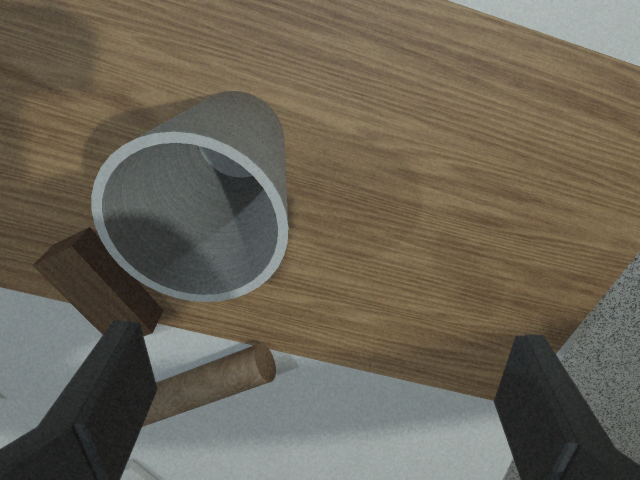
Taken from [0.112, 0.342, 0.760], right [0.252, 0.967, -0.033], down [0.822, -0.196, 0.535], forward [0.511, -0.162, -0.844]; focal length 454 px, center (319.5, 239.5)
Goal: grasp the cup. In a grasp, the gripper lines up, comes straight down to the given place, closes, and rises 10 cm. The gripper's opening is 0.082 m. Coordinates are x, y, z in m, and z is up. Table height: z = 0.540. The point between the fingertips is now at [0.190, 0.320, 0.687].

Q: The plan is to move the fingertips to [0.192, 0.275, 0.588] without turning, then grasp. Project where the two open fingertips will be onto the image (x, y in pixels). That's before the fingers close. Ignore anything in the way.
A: [135, 206] and [323, 211]

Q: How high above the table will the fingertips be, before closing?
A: 0.048 m

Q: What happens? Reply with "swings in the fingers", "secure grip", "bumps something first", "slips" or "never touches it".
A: secure grip

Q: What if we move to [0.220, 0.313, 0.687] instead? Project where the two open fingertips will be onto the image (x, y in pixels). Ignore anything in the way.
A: [176, 439] and [480, 451]

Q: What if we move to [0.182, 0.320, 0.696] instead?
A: [117, 365] and [515, 379]

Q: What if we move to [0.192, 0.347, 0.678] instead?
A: [264, 320] and [604, 331]

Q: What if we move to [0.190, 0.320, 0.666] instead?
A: [176, 299] and [479, 309]
